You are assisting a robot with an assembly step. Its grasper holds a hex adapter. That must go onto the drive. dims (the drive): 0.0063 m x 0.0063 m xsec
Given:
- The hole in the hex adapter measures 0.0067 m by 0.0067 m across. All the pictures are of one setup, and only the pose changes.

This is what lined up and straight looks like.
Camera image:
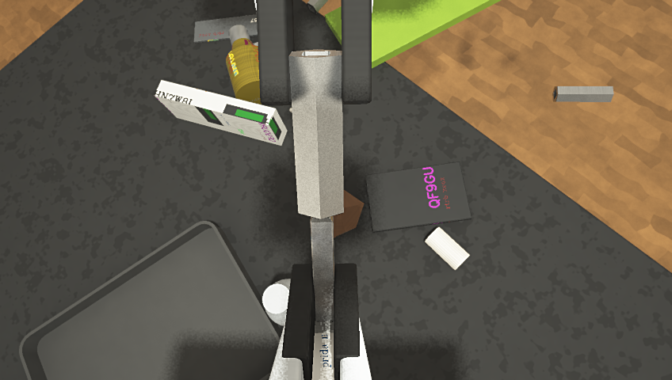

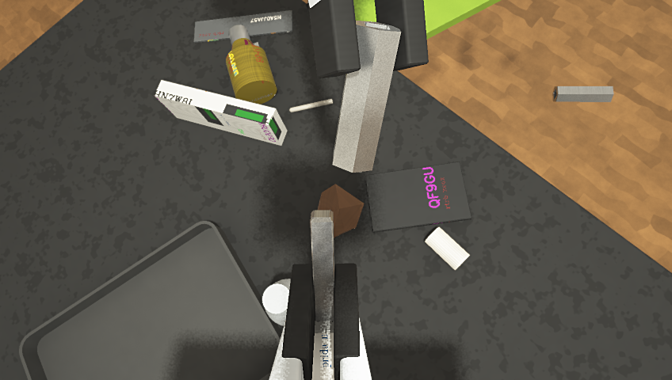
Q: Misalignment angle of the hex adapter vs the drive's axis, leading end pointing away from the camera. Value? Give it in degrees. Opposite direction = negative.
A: 4
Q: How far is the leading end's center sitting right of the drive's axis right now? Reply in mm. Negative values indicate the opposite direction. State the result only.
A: 9.4
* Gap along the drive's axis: 7.1 mm

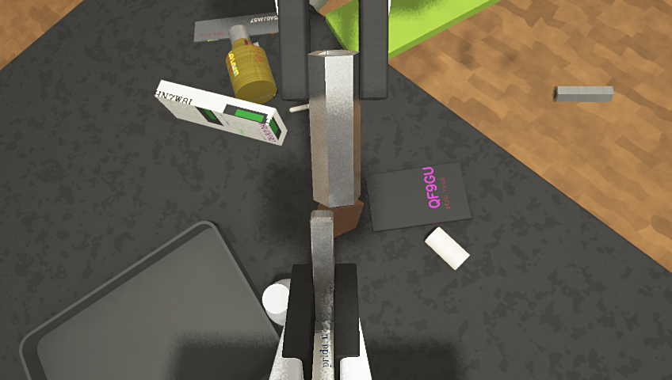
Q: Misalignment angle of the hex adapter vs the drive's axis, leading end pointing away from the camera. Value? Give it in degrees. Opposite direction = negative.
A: -1
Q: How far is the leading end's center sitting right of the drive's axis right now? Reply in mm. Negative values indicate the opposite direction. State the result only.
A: 4.6
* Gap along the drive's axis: 0.6 mm

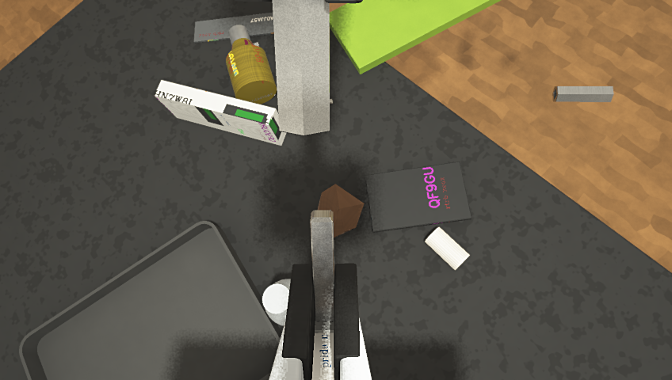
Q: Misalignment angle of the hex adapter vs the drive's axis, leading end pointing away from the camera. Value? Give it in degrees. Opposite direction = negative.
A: 1
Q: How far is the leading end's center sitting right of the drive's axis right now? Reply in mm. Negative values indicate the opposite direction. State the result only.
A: -3.4
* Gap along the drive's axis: 26.0 mm

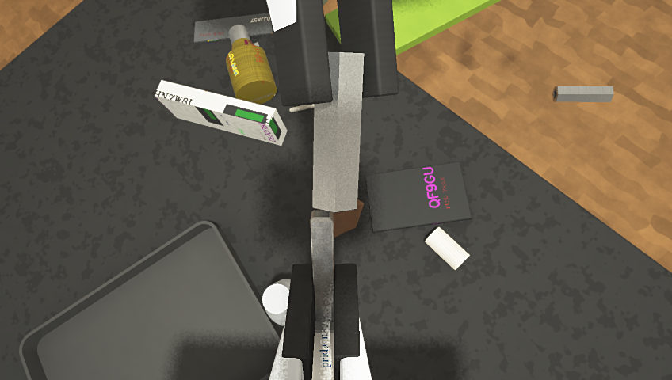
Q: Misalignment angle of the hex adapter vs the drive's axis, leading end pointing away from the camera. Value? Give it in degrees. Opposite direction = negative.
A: -9
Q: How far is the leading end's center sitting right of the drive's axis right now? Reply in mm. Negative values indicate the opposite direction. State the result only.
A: 3.8
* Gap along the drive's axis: 1.2 mm

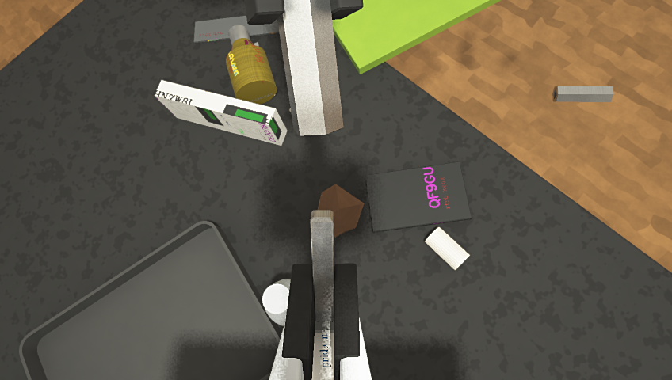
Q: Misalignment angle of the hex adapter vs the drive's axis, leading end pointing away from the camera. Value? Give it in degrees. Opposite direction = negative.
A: -3
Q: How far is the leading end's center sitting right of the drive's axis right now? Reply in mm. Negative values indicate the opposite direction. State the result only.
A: -0.1
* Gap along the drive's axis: 22.0 mm

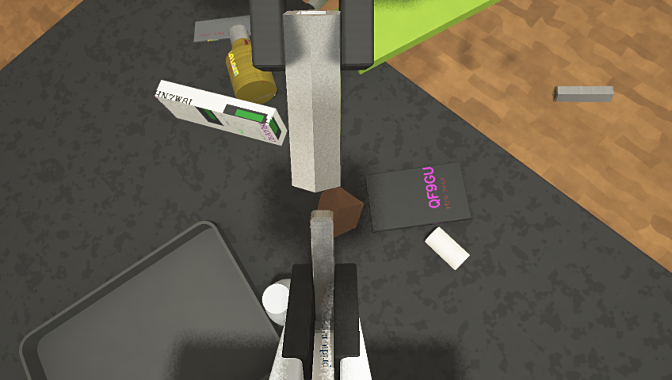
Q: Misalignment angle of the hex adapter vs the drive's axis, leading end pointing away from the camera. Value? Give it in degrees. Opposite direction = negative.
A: 2
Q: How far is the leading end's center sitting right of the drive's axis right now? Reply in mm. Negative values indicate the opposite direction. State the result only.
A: -0.9
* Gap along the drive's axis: 11.4 mm

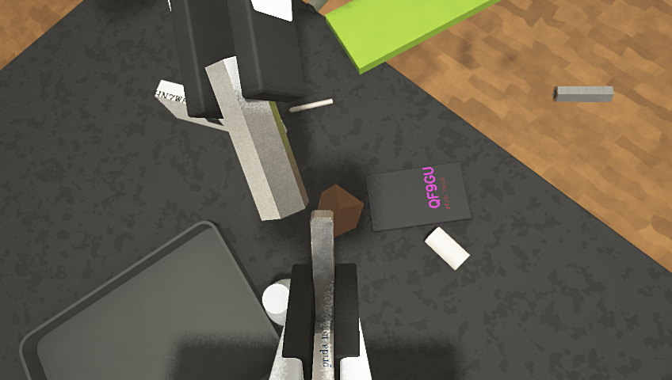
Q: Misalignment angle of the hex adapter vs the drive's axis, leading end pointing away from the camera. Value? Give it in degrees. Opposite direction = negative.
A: -13
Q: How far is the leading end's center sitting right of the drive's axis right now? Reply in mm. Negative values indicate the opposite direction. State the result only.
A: -9.9
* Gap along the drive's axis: 2.5 mm
